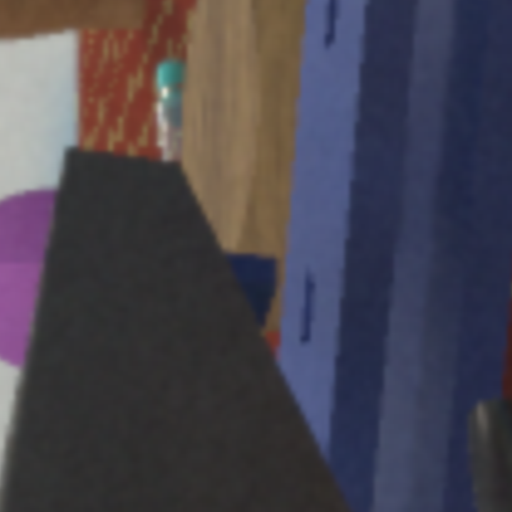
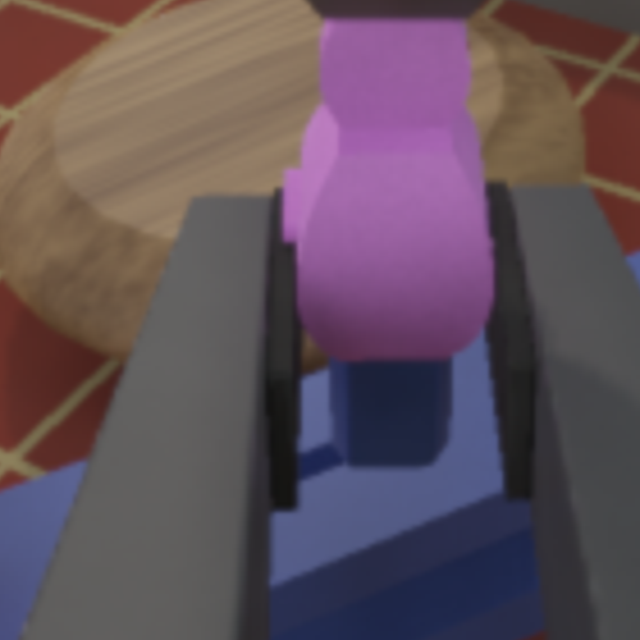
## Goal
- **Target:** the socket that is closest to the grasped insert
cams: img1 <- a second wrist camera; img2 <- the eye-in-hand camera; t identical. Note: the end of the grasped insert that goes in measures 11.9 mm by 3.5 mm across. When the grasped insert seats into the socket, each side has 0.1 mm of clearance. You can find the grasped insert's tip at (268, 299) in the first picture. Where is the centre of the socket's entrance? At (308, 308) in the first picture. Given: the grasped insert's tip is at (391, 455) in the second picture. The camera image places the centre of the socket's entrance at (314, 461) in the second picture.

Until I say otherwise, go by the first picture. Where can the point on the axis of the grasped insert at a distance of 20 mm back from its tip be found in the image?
(121, 285)
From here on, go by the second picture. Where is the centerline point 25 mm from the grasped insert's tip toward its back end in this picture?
(392, 258)
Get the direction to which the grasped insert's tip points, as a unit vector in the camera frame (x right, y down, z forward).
[-0.03, 0.86, 0.51]
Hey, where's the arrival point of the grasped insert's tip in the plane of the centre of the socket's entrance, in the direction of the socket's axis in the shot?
(399, 521)
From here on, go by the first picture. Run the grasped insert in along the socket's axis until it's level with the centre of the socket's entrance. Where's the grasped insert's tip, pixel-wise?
(337, 300)
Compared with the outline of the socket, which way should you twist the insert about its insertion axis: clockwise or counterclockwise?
Twist it counterclockwise.
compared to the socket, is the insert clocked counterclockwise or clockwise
clockwise
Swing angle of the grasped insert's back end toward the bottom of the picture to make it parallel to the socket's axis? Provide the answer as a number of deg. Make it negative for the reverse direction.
5
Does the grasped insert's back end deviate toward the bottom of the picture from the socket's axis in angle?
no
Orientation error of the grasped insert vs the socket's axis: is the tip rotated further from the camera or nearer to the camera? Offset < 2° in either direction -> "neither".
further
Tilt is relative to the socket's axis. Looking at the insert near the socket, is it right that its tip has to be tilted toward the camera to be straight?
Yes
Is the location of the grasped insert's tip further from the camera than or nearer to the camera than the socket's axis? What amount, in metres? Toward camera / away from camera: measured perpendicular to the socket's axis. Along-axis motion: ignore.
nearer, 0.0126 m
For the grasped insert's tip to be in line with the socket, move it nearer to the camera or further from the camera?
further
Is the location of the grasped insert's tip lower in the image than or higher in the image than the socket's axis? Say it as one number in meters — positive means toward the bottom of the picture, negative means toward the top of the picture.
-0.0012
